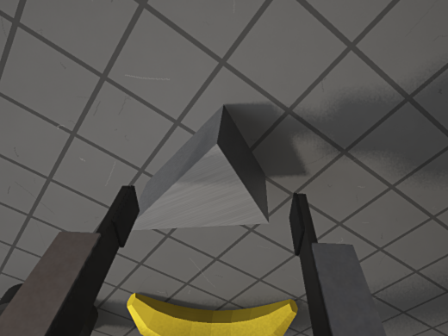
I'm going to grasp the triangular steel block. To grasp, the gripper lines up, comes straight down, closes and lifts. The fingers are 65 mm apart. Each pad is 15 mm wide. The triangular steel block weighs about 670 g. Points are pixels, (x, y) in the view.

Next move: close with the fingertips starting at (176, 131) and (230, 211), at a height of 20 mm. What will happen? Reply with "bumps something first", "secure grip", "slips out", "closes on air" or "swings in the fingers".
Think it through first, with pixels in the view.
Way in: clear.
The fingers overlap it by 20 mm from their tips.
Width at the pads: 43 mm
Once gripped, the pads press on it about 20° from head-on.
Weight: about 670 g
Center of mass: (206, 177), 0 mm horizontally from the middle of where it's gripped
The pads can hold that.
Answer: secure grip
